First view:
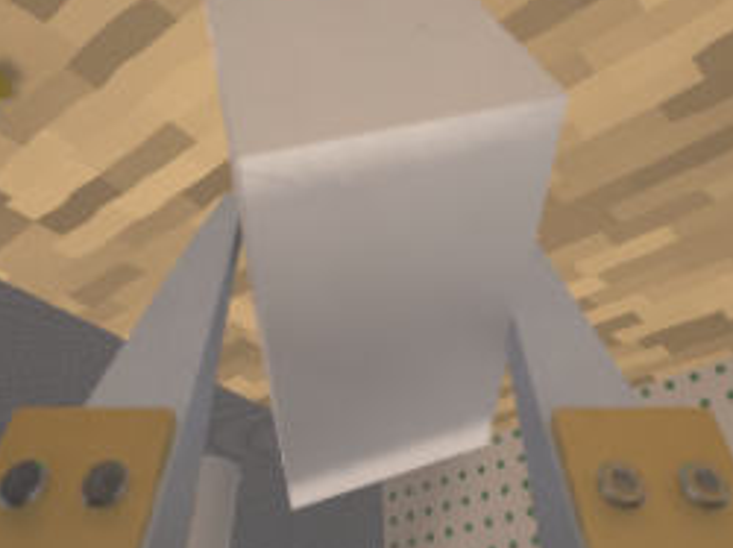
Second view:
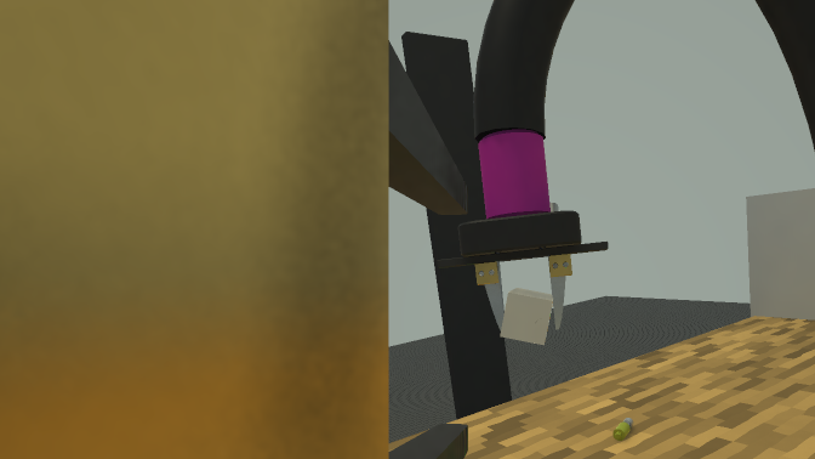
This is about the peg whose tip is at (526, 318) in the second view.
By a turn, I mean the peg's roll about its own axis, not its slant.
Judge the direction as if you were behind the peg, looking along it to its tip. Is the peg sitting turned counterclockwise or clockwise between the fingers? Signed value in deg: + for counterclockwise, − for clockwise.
17.0
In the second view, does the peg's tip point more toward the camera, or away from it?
toward
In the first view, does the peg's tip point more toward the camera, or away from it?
away
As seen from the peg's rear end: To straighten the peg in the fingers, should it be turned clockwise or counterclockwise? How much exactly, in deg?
17.0° clockwise
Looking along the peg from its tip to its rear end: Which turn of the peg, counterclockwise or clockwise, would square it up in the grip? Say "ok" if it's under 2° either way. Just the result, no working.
counterclockwise
